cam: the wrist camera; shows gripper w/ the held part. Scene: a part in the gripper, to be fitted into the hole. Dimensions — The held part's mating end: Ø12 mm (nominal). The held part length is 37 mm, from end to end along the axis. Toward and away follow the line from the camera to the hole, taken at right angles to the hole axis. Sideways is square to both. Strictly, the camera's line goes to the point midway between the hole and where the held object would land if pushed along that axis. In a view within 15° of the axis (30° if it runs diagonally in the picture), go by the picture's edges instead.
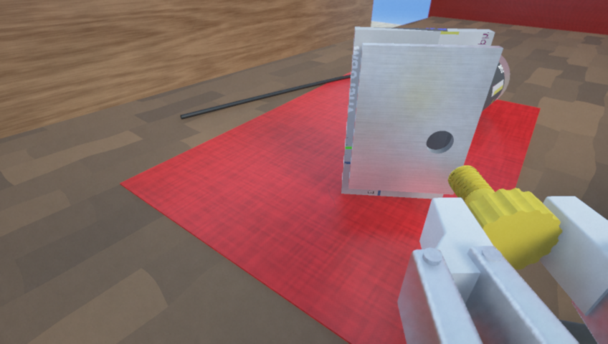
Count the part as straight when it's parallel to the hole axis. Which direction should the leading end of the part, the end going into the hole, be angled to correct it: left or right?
right
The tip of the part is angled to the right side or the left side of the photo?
It is angled to the left side.
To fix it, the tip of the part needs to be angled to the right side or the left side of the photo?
It needs to be angled to the right side.
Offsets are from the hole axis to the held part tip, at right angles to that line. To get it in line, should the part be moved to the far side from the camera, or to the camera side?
To the far side from the camera, 3.5 mm.
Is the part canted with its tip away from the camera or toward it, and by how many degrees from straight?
Tip toward the camera, 4°
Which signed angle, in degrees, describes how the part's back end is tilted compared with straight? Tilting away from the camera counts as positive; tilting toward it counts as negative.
+4°
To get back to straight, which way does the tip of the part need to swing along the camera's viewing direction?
Away from the camera
